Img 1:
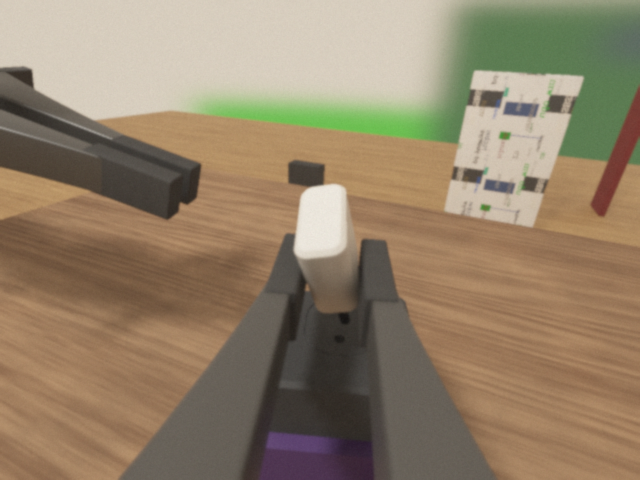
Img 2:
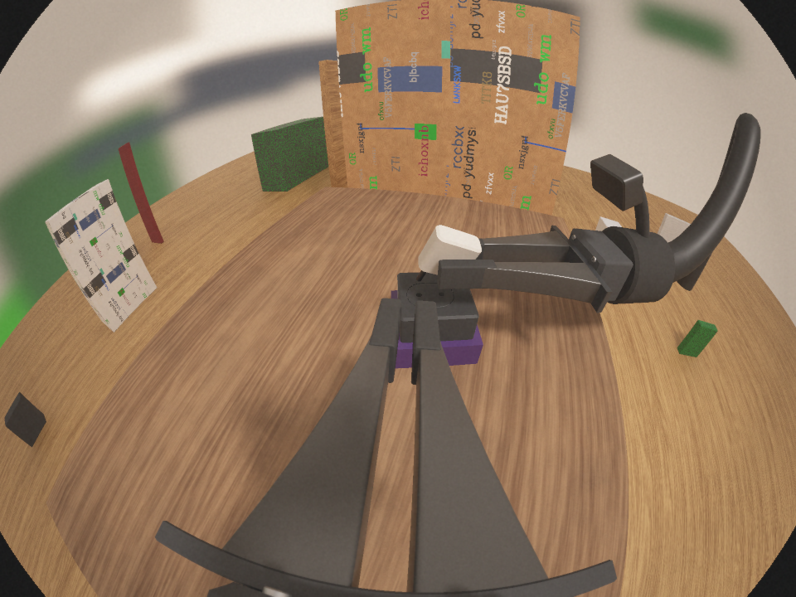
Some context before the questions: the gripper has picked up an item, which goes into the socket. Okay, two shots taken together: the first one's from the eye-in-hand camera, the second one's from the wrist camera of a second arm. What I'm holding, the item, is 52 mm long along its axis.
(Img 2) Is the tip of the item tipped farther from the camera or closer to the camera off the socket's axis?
farther
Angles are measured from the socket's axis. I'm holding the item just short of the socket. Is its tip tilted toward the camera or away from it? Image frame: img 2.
Away from the camera.
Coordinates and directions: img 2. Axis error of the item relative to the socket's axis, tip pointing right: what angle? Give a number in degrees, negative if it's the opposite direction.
-21.6
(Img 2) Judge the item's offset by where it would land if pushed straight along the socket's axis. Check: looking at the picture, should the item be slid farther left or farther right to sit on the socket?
Farther right
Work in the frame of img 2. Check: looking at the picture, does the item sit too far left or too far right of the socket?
Too far left
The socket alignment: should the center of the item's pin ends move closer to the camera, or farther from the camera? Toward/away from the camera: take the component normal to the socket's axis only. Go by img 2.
closer
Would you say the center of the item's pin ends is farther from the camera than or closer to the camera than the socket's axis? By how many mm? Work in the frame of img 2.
farther, 1.3 mm
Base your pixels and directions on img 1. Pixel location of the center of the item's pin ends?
[345, 301]
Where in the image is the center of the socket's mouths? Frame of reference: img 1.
[339, 324]
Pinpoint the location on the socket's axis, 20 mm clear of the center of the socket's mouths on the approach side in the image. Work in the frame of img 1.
[343, 287]
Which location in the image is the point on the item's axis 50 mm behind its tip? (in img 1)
[322, 220]
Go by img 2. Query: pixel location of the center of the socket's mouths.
[430, 294]
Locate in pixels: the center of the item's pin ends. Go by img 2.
[429, 282]
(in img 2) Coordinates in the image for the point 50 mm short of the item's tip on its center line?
[458, 239]
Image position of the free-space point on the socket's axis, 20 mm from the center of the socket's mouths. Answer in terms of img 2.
[431, 275]
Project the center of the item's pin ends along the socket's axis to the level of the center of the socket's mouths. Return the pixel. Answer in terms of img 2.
[428, 293]
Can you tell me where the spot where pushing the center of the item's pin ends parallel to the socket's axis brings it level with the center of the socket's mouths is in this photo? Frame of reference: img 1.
[343, 322]
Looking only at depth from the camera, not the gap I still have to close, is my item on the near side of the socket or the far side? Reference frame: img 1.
It's on the far side.
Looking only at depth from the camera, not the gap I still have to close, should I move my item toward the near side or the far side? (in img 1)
Toward the near side.
